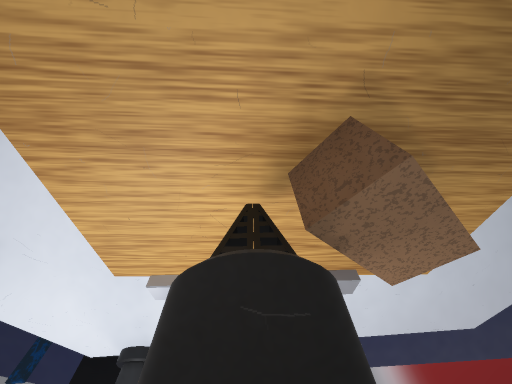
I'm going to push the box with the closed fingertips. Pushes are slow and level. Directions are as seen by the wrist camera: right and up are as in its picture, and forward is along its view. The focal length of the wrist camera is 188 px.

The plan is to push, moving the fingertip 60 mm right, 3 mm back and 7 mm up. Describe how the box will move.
It slides, and turns clockwise by about 20° (seen from above).
